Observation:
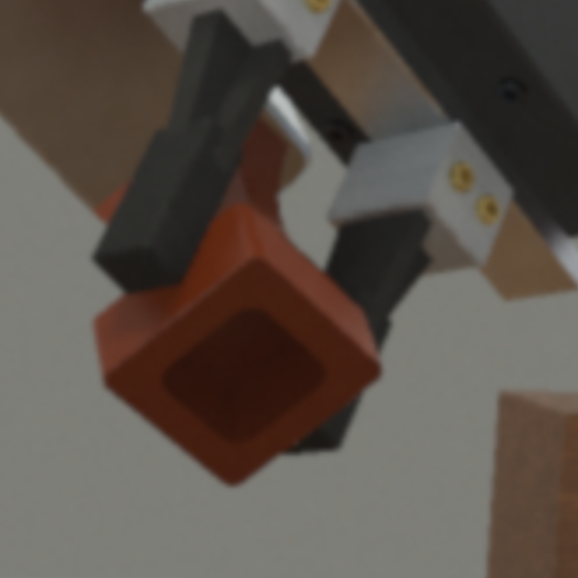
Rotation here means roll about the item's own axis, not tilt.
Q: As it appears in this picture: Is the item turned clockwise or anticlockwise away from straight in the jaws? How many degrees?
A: Anticlockwise, 4 degrees
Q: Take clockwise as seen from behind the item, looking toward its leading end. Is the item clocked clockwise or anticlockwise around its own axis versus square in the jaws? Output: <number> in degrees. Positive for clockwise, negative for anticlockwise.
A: 4
